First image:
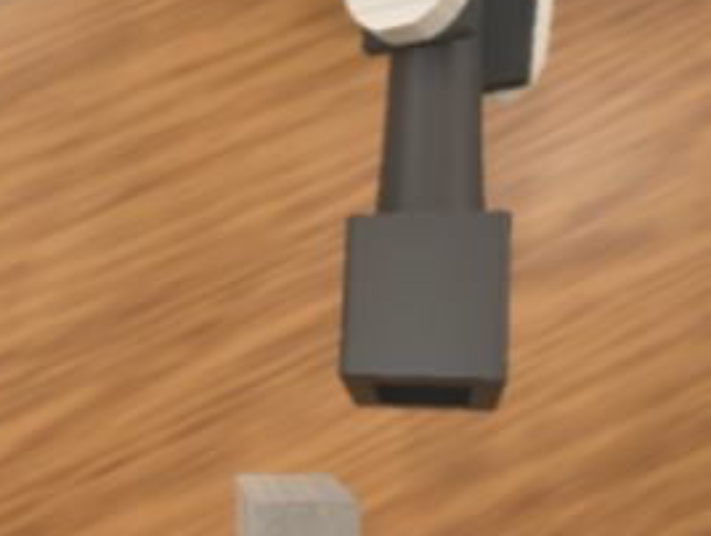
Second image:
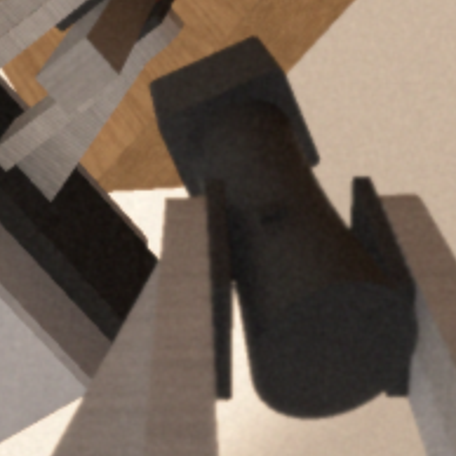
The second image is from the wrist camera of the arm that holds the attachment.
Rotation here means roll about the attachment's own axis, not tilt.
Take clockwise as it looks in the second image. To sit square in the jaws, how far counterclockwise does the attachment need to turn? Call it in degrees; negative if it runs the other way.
-22.4

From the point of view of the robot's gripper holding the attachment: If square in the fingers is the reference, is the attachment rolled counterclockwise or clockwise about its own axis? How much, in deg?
22.4 degrees counterclockwise
